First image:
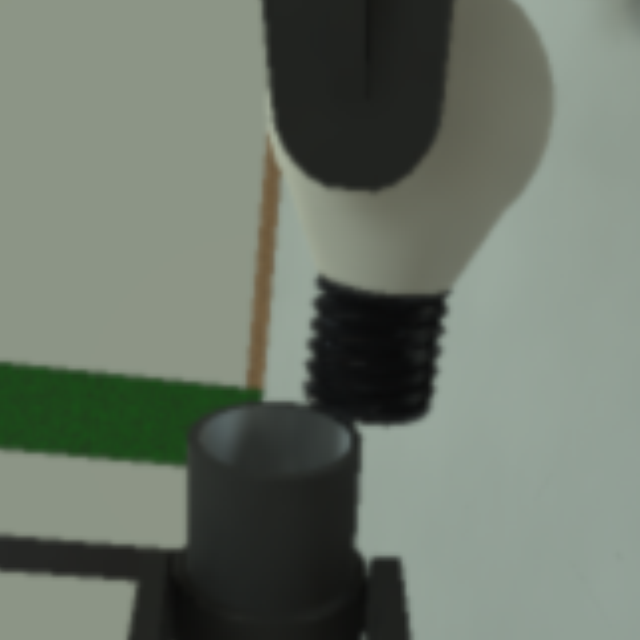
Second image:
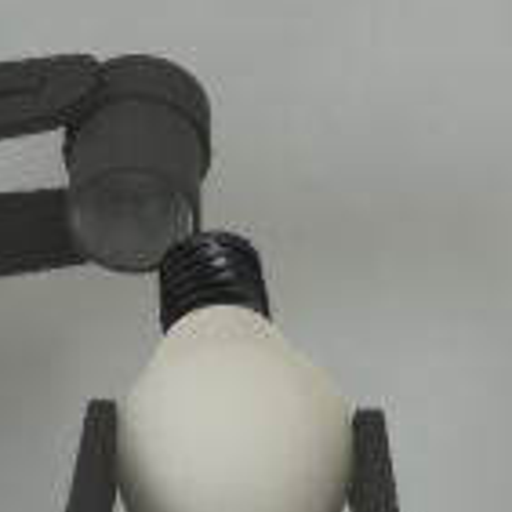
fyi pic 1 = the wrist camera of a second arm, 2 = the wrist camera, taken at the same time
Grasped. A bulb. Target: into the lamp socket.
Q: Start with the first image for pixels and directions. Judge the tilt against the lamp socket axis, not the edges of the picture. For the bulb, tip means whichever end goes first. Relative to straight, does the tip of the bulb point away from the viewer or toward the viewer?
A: toward
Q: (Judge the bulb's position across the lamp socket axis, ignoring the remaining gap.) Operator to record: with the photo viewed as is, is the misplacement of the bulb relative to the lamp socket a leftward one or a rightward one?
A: Rightward
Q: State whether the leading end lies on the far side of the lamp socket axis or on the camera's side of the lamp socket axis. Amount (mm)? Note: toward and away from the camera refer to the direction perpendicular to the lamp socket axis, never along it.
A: 8 mm to the far side
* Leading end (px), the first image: [366, 402]
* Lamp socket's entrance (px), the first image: [275, 437]
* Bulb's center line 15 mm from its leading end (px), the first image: [386, 263]
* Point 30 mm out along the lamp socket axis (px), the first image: [284, 139]
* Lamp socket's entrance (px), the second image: [133, 221]
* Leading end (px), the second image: [208, 266]
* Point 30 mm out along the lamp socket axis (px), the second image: [124, 393]
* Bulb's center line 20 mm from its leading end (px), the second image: [224, 382]
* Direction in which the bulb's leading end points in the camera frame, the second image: [-0.10, -0.68, 0.73]
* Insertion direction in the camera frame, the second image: [-0.03, -0.64, 0.77]
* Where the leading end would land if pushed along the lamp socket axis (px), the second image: [208, 262]
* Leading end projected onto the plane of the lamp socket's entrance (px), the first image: [366, 410]
